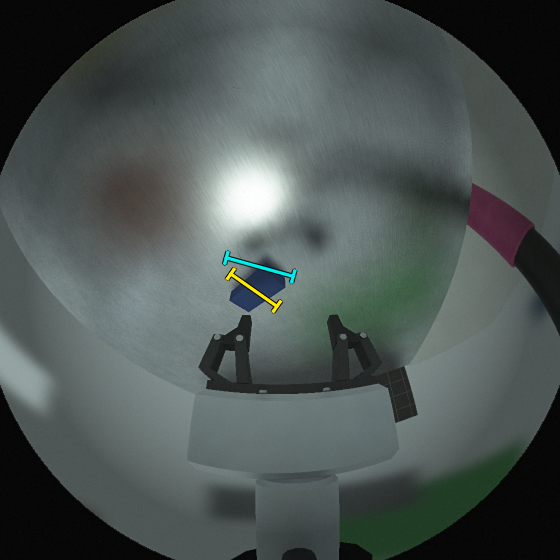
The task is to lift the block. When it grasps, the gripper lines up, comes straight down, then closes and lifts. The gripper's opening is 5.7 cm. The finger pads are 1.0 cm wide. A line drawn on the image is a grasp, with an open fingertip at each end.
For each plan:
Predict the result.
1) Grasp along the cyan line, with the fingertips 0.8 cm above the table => It slips out as the fingers close.
